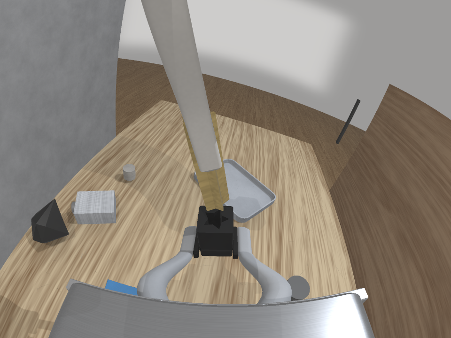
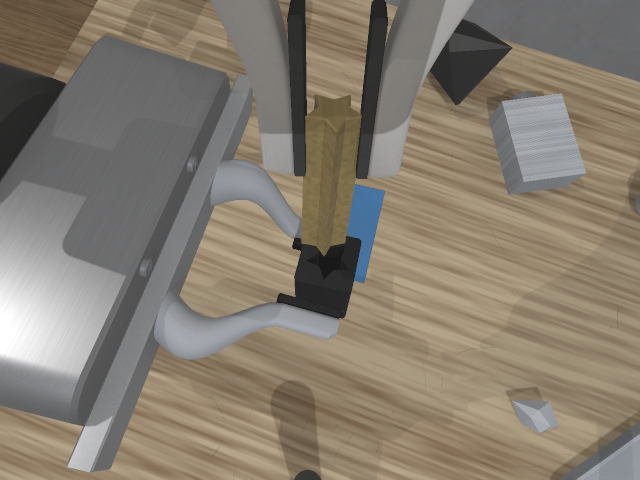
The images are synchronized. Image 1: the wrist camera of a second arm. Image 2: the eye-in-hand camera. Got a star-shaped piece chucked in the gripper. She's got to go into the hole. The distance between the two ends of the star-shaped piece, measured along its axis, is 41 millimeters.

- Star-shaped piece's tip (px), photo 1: [216, 203]
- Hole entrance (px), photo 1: [215, 218]
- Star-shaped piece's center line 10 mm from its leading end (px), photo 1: [212, 186]
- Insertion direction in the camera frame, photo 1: [-0.01, 0.78, 0.62]
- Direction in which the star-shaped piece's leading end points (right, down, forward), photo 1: [0.11, 0.77, 0.62]
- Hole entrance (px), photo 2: [328, 259]
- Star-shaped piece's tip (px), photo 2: [322, 238]
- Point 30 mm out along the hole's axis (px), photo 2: [334, 201]
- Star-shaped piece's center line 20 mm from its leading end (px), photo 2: [327, 185]
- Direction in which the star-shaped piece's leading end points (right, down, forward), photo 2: [-0.05, 0.57, 0.82]
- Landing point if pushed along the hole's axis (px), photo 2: [321, 260]
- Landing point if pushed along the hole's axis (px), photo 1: [217, 222]
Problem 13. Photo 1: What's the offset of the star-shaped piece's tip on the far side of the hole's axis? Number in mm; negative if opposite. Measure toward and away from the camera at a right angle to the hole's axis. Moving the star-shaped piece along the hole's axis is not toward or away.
-2.0
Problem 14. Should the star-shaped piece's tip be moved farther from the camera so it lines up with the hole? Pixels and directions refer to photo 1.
Yes
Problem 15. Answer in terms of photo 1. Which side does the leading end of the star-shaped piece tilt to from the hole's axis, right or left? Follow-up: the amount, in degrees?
7.2 degrees right
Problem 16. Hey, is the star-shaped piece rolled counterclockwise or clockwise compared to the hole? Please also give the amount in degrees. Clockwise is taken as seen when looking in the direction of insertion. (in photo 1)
14.7 degrees counterclockwise
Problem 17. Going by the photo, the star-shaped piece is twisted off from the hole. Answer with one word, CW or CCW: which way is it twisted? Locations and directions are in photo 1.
CCW
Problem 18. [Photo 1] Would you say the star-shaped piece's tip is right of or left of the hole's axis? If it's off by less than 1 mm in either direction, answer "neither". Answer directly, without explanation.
neither
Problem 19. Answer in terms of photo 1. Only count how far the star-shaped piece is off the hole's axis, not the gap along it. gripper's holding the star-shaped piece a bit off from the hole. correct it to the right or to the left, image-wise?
to the left
